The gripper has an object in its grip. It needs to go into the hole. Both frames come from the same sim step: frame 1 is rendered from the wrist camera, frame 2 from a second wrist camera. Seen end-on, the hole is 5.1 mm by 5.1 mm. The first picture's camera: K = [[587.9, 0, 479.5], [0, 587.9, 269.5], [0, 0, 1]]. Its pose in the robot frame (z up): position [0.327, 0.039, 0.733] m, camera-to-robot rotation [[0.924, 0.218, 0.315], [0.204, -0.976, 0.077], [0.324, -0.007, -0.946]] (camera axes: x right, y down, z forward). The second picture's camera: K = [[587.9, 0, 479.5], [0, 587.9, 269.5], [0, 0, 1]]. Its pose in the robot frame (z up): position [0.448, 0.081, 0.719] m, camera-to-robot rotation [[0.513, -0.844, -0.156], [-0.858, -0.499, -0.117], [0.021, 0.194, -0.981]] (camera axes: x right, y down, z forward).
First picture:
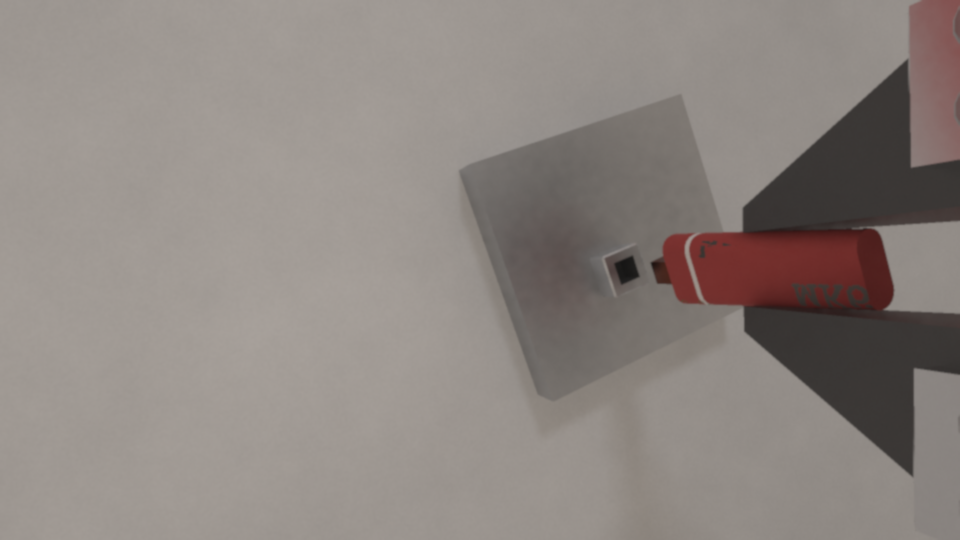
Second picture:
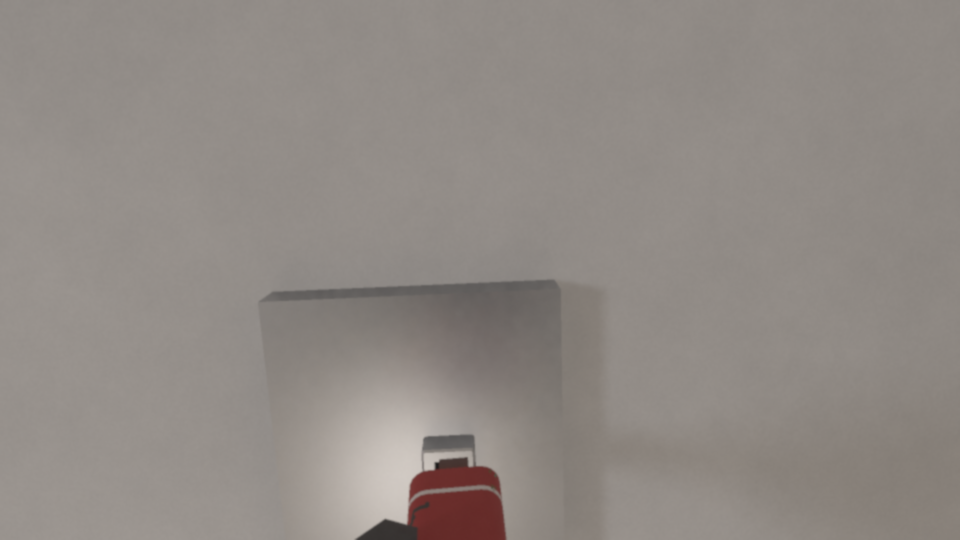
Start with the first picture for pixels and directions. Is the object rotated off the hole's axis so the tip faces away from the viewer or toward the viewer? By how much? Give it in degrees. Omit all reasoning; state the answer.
toward, 4°
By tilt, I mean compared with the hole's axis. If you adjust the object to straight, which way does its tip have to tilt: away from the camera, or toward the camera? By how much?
Away from the camera, 4 degrees
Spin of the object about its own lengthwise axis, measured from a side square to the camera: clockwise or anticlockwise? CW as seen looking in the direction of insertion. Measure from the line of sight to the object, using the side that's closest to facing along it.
anticlockwise
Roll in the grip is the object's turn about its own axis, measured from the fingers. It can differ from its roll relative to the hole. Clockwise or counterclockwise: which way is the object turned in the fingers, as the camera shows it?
counterclockwise
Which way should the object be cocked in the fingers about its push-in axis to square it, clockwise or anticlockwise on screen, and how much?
clockwise, 21°
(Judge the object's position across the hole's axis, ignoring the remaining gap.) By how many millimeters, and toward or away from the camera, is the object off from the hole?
4.4 mm away from the camera.
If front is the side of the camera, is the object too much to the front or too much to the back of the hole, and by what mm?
Too much to the back, 4.4 mm.
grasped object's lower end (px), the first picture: [661, 268]
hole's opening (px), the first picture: [627, 270]
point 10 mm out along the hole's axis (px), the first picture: [654, 269]
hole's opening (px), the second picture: [449, 474]
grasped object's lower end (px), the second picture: [454, 471]
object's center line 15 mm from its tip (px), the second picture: [455, 519]
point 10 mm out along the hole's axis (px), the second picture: [447, 507]
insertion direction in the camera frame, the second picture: [-0.02, -0.19, 0.98]
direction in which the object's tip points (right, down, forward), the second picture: [-0.05, -0.13, 0.99]
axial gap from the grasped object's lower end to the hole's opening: 6.2 mm
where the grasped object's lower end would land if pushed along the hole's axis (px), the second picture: [455, 452]
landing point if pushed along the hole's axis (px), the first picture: [644, 269]
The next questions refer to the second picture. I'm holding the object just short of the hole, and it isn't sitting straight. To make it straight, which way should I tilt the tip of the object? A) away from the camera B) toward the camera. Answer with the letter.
B
